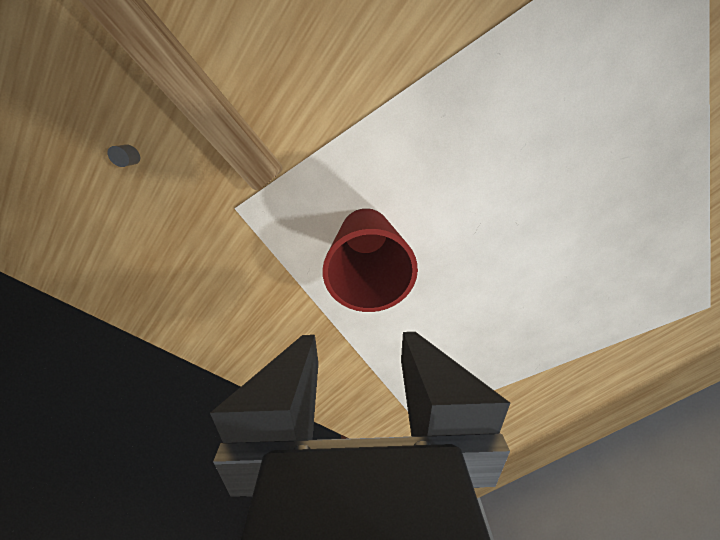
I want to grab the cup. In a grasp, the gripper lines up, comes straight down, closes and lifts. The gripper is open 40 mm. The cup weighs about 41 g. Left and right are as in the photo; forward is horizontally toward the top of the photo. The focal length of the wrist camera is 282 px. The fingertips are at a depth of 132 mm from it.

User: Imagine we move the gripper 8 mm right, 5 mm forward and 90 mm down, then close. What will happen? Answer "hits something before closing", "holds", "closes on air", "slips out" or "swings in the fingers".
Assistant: hits something before closing

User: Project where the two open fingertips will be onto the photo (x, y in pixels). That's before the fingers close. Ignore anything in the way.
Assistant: (340, 255) and (394, 254)

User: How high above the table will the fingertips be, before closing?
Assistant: 43 mm

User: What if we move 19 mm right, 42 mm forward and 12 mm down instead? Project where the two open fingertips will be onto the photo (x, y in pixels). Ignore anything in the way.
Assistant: (357, 256) and (448, 254)

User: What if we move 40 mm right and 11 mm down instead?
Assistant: (397, 331) and (476, 329)

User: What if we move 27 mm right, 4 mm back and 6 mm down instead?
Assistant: (372, 344) and (453, 342)

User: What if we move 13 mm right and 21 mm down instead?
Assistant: (345, 319) and (419, 317)
